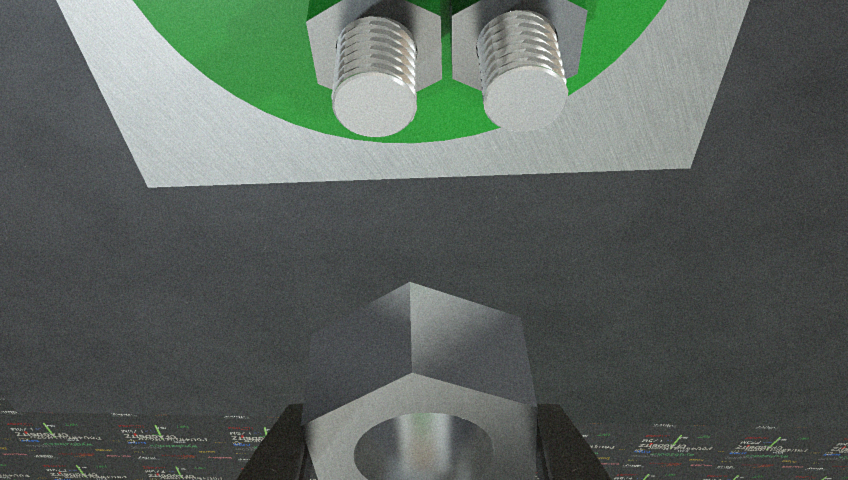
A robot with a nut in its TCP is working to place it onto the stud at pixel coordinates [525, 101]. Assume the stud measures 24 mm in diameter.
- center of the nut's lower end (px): (420, 364)
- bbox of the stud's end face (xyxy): [486, 69, 565, 131]
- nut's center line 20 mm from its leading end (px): (424, 453)
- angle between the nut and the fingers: 12 degrees
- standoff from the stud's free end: 84.0 mm
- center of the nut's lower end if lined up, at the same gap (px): (568, 377)
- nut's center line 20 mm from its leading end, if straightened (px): (422, 464)
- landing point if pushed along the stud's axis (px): (417, 85)
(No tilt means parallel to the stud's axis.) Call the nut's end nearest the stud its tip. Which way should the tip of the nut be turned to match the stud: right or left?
Right
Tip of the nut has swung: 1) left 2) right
1
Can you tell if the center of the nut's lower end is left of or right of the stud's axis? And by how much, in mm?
left, 28.7 mm
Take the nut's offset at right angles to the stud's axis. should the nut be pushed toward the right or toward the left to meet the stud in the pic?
toward the right
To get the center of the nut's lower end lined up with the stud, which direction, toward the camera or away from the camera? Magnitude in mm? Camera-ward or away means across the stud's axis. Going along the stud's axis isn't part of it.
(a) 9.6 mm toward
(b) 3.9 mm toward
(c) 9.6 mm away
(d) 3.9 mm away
c
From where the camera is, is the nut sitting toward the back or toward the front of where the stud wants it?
front
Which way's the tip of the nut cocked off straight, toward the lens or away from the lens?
Away
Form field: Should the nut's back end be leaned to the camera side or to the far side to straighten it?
The back end should be leaned 11° to the far side.
